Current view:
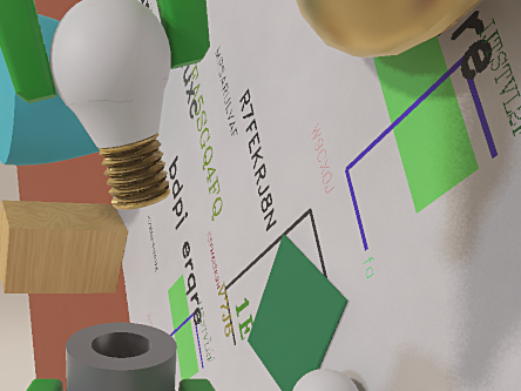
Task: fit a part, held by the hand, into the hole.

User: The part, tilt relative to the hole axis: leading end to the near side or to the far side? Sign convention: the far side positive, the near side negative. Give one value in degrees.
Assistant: +2

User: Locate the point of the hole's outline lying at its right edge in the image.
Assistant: (151, 344)

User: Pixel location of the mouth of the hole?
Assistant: (121, 344)

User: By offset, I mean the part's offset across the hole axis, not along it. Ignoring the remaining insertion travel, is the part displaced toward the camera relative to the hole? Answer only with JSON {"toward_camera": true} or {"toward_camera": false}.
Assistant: {"toward_camera": false}

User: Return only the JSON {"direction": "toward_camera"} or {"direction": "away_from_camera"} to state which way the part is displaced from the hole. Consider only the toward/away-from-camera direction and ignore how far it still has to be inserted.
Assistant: {"direction": "away_from_camera"}

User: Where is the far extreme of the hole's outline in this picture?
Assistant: (121, 332)

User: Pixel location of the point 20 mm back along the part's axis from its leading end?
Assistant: (117, 93)

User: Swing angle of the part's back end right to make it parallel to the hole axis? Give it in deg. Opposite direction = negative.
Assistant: +14

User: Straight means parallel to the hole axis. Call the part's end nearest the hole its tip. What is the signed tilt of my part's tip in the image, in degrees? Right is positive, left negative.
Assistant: 14°

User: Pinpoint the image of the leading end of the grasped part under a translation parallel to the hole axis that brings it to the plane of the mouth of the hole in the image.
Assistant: (139, 336)

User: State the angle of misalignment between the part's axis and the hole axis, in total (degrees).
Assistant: 14
